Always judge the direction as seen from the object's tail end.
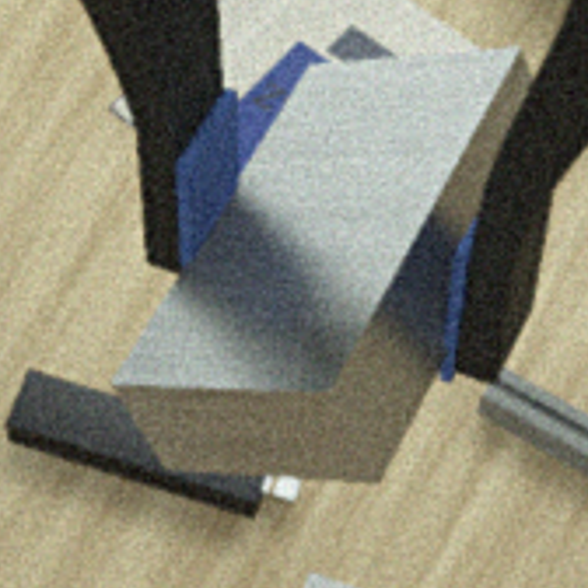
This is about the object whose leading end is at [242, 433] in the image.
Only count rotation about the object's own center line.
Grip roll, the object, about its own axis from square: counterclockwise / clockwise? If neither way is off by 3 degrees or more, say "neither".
Clockwise
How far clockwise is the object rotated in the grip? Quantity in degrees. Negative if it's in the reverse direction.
26
